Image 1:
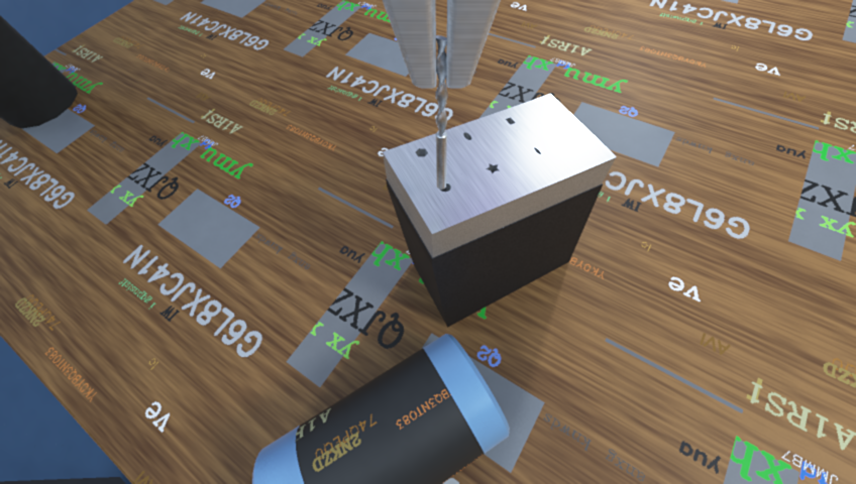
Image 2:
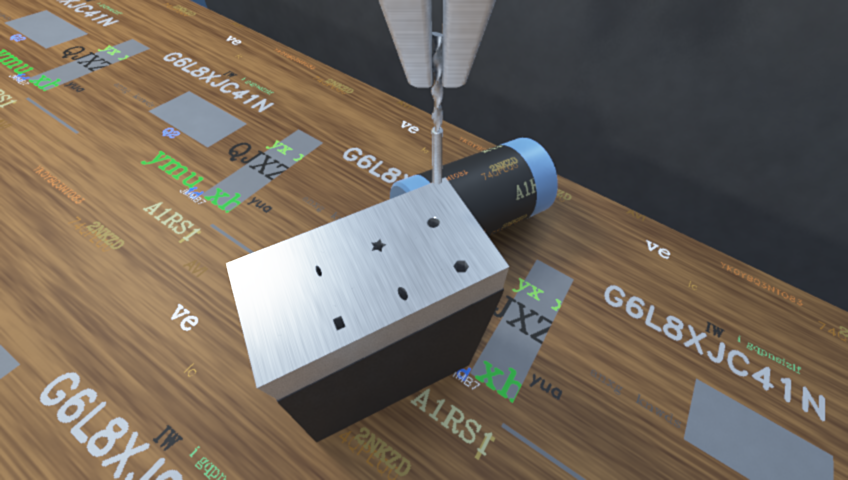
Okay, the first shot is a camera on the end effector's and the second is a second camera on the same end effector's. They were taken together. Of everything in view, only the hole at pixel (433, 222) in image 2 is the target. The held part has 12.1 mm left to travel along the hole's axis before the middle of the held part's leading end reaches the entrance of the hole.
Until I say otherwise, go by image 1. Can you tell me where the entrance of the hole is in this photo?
(445, 186)

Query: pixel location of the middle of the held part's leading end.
(441, 186)

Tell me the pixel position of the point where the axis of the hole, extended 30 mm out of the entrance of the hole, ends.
(446, 129)

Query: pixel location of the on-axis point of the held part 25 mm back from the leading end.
(441, 133)

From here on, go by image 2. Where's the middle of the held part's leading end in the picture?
(437, 181)

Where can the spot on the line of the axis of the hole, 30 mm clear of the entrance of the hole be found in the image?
(431, 167)

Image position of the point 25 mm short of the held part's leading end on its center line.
(437, 129)

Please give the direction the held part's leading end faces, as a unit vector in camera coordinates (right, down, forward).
[0.00, 0.55, 0.84]

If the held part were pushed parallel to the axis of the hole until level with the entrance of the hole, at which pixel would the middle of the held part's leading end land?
(437, 202)

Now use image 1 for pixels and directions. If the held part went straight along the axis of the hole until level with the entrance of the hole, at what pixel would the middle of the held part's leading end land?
(441, 206)

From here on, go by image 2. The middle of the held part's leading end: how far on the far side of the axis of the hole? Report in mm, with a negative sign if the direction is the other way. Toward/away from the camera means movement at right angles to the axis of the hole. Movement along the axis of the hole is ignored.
+10

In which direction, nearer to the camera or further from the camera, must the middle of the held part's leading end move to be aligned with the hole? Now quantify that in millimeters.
10 mm nearer

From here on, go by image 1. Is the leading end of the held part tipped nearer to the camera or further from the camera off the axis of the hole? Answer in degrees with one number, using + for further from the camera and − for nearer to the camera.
-0.3
